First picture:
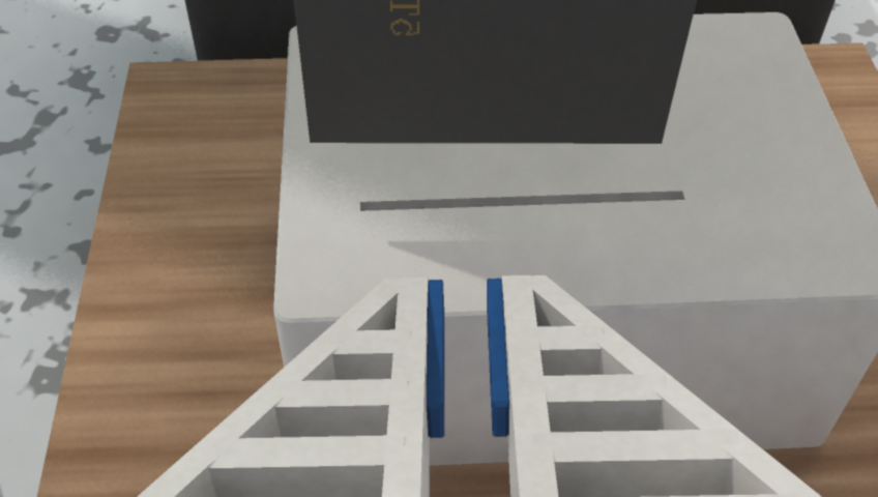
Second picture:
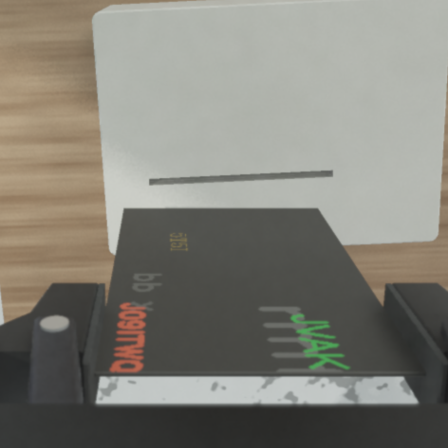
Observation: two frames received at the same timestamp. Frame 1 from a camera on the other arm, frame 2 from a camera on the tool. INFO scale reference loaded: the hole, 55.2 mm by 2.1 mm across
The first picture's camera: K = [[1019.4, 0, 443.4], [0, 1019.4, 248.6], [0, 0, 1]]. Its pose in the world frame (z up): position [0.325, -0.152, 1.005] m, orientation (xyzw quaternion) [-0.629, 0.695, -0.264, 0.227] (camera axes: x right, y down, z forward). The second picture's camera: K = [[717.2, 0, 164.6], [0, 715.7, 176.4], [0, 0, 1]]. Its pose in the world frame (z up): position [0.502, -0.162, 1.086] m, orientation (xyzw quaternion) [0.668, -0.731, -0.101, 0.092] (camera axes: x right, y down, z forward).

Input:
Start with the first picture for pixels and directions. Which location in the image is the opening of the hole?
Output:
[523, 200]
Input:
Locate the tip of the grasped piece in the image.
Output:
[486, 142]
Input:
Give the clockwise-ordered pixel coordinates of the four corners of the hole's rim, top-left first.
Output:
[361, 201], [681, 190], [683, 199], [361, 211]
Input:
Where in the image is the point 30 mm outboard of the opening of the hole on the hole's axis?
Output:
[538, 60]
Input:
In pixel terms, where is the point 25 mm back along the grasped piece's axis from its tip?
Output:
[495, 6]
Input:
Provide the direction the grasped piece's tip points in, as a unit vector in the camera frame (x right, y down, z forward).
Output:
[-0.02, 0.65, 0.76]
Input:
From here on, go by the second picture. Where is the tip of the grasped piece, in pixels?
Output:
[220, 209]
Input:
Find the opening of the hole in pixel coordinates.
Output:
[240, 177]
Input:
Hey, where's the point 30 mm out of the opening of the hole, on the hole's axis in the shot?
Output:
[252, 209]
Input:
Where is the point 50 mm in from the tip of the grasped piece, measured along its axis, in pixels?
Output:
[238, 283]
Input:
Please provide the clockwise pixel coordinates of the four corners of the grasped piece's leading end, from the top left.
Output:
[128, 207], [312, 207], [312, 210], [128, 210]
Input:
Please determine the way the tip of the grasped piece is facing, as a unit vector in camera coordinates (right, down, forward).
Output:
[0.00, -0.27, 0.96]
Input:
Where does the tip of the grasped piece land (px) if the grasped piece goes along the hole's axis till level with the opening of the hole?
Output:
[216, 191]
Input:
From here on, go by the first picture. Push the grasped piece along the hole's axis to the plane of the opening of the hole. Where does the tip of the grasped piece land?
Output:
[481, 219]
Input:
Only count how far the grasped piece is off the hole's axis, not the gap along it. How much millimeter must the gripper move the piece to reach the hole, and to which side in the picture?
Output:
7 mm to the right
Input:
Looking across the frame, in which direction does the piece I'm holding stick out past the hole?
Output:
To the left.
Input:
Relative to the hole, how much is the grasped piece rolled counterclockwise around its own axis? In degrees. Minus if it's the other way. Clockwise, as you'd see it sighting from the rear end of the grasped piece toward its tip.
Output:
-3
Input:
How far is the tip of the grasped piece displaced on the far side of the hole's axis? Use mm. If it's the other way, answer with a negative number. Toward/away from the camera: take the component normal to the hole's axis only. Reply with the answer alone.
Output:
-5
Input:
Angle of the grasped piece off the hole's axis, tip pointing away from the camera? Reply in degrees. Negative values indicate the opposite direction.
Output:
0
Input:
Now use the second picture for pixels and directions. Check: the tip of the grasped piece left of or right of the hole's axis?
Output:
Left
